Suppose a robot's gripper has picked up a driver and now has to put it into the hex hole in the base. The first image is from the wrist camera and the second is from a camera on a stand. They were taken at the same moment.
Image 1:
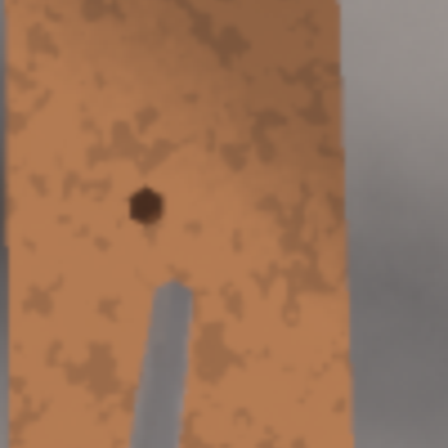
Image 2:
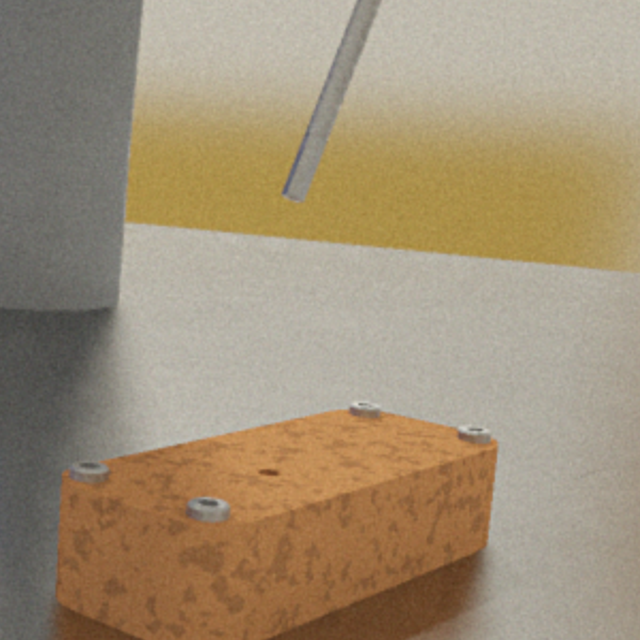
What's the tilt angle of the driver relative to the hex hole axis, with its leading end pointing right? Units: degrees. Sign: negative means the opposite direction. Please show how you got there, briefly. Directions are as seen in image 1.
Leading end at (174, 298)
20 mm back along its center line: (155, 437)
If it were straight, that would be at (191, 355)
The difference has a component of 36.0 px left
At about 13.44 px/mm, that's 36.0 / 13.44 = 2.7 mm
Its back end leans asin(2.7 / 20) = 8° that way, so its leading end points right
Final answer: +8
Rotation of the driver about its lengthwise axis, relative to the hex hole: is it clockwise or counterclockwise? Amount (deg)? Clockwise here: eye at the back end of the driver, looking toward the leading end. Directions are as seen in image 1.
Can't tell exactly from this view: somewhere between 24° clockwise and 4° counterclockwise. I'd look again from closer, or from another side.
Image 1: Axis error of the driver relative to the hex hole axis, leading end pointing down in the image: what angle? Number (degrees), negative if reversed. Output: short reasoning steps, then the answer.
Leading end at (174, 298)
20 mm back along its center line: (155, 437)
If it were straight, that would be at (191, 355)
The difference has a component of 85.0 px down in the image
At about 14.17 px/mm, that's 85.0 / 14.17 = 6.0 mm
Its back end leans asin(6.0 / 20) = 17° that way, so its leading end points up in the image
Final answer: -17
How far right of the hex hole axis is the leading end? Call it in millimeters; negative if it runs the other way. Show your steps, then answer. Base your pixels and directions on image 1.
Leading end at (174, 298), hex hole at (146, 206)
Gap along the axis ≈ 42.9 mm
Pushed straight in, it lands at (146, 208)
Its miss has a component of 0.0 px right
Scale that way ≈ 9.92 px/mm
Offset = 0.0 / 9.92 = 0.0 mm
Final answer: 0.0
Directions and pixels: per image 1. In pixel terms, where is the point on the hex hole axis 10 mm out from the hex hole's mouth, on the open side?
(151, 224)
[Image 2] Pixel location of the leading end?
(291, 199)
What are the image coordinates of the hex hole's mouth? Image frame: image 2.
(269, 472)
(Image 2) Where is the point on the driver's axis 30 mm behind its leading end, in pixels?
(364, 13)
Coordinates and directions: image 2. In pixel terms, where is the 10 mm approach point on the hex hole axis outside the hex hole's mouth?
(274, 410)
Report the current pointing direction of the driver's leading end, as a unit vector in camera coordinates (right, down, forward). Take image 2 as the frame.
[-0.36, 0.93, 0.03]
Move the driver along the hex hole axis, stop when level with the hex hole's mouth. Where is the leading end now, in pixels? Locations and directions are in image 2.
(269, 472)
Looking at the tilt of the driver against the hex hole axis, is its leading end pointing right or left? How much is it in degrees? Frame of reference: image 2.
Left, 17°
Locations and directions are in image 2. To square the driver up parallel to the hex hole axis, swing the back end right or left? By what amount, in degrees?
Left, 17°
